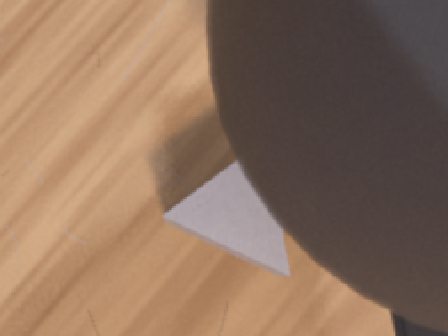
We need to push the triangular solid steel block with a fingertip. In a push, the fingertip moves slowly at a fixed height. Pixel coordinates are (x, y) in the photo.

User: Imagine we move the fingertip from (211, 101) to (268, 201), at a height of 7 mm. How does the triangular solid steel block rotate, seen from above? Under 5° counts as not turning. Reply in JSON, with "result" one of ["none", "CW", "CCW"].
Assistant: {"result": "CW"}
